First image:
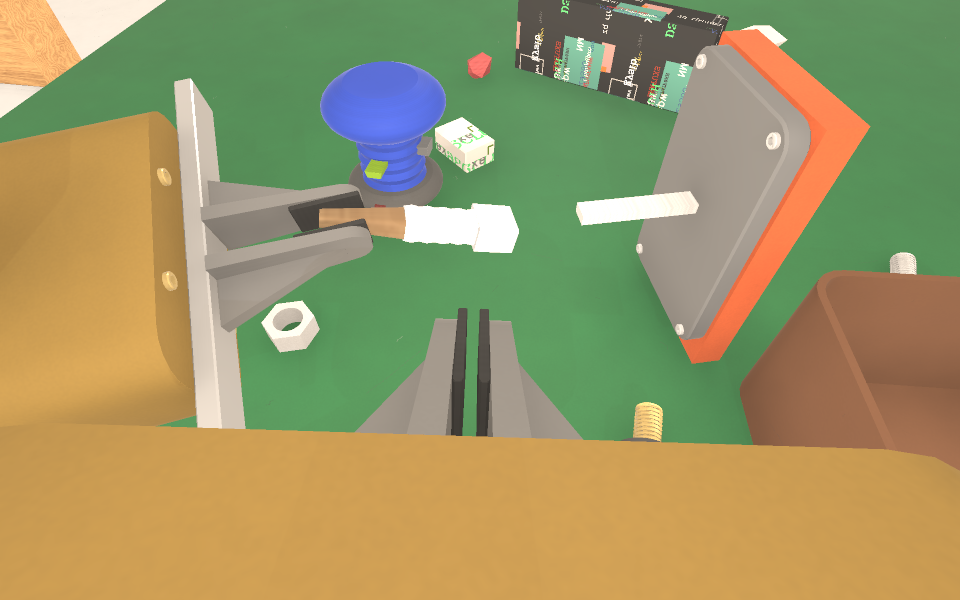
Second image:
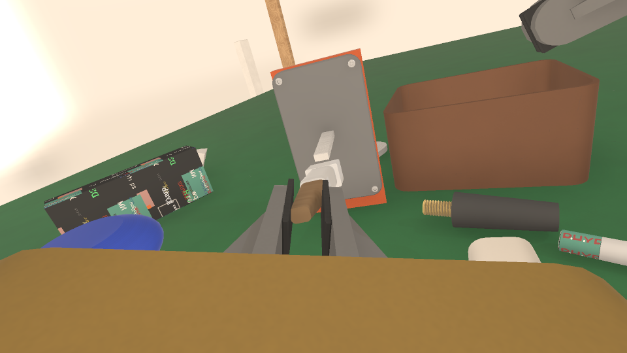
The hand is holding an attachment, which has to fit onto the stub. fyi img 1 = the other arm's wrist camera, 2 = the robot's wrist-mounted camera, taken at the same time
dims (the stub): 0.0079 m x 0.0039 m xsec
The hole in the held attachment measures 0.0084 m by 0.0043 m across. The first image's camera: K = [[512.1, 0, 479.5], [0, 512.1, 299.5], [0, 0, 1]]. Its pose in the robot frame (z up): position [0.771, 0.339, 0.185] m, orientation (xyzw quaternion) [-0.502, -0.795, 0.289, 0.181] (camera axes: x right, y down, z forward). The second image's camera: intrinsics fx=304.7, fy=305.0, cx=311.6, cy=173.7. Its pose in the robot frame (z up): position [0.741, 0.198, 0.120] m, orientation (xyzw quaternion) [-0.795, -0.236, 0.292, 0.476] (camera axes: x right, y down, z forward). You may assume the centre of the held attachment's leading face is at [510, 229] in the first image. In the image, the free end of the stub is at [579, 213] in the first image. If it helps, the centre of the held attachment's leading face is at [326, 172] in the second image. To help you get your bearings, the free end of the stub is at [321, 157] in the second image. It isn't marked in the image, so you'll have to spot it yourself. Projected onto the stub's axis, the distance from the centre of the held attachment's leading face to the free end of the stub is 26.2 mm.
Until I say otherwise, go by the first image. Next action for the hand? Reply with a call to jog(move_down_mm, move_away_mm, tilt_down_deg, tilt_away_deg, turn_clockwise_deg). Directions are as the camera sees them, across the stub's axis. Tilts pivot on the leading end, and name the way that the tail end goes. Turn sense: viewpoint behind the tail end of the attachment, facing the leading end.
jog(-3.0, 5.5, 9, 11, 3)
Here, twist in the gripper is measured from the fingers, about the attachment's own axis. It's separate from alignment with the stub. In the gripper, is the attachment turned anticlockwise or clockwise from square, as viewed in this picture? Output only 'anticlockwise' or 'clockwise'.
anticlockwise
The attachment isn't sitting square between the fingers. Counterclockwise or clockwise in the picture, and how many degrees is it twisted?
Counterclockwise, 16.6°
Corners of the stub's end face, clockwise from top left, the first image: [577, 202], [583, 216], [581, 225], [575, 210]
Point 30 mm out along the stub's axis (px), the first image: [496, 222]
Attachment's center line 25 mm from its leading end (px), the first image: [439, 225]
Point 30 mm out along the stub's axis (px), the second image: [314, 181]
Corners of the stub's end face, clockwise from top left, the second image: [313, 155], [327, 152], [329, 159], [315, 161]
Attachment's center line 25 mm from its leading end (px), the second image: [319, 184]
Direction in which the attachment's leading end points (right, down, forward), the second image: [0.16, -0.19, 0.97]
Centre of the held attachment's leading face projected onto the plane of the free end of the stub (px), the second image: [331, 152]
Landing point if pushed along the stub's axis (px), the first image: [584, 221]
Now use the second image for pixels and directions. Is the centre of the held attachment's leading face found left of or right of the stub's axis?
Right
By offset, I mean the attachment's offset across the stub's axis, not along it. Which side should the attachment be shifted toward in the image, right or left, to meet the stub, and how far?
Left, 5 mm
